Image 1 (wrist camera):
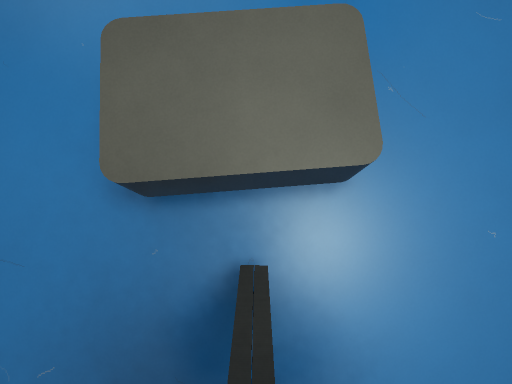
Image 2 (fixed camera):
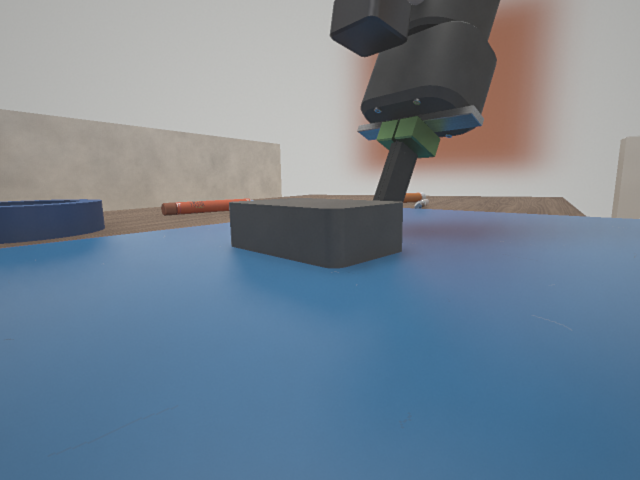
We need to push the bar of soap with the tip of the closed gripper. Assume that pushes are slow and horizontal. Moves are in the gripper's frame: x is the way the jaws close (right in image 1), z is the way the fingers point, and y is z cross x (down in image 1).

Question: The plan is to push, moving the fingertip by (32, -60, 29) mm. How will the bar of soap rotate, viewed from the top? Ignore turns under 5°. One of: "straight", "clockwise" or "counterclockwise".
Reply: counterclockwise

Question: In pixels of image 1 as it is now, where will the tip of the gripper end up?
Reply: (339, 116)

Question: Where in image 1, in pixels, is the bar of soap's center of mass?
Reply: (239, 106)

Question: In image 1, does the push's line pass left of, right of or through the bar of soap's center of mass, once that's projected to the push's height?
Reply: Right of it

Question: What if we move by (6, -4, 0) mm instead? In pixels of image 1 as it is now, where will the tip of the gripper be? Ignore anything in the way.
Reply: (270, 281)

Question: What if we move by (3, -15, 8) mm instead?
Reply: (263, 242)

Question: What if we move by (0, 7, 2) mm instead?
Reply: (253, 303)
